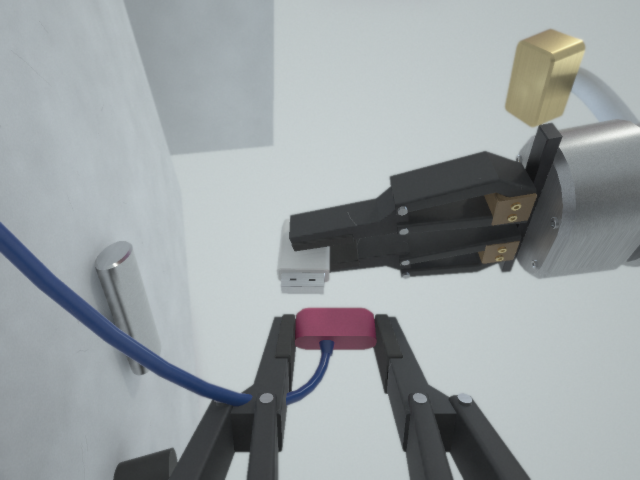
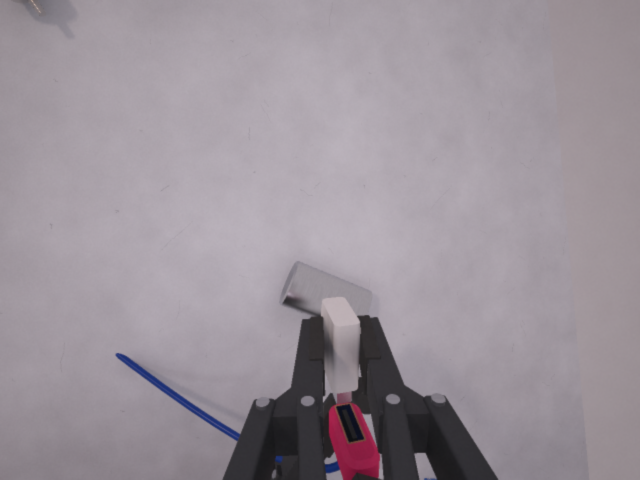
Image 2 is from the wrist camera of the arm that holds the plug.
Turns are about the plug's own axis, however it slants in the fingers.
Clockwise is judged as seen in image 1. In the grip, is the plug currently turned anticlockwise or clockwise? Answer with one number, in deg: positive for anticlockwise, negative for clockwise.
-13
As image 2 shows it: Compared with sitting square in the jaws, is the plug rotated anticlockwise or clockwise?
anticlockwise
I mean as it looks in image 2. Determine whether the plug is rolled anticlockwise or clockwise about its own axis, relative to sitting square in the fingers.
anticlockwise
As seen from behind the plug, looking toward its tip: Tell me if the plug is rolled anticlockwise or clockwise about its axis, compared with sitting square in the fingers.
anticlockwise
